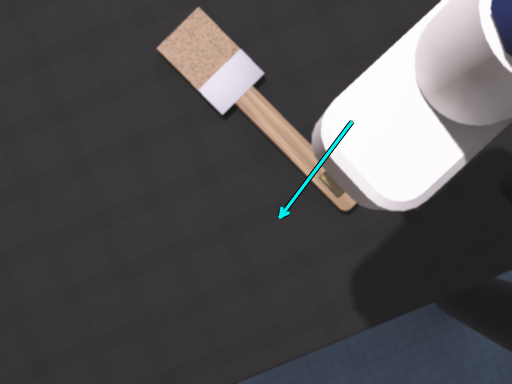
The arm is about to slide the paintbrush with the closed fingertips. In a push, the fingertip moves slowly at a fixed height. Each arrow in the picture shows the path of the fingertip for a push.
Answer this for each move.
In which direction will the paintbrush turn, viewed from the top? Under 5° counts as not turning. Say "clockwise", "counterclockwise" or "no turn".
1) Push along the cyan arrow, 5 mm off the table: clockwise
